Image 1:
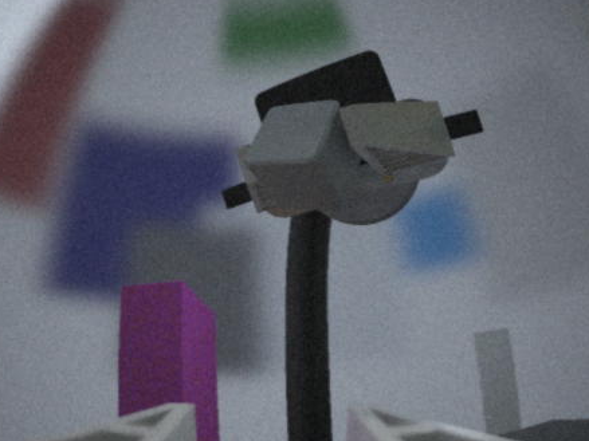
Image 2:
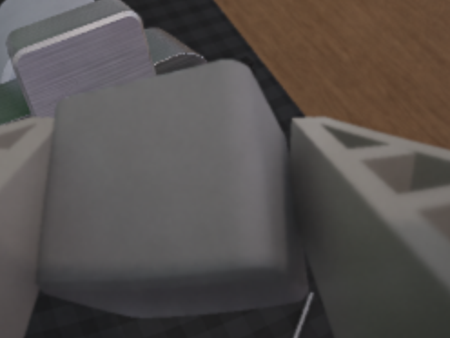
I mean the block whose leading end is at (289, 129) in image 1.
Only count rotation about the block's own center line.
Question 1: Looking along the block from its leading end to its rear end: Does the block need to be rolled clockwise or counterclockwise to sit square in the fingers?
counterclockwise
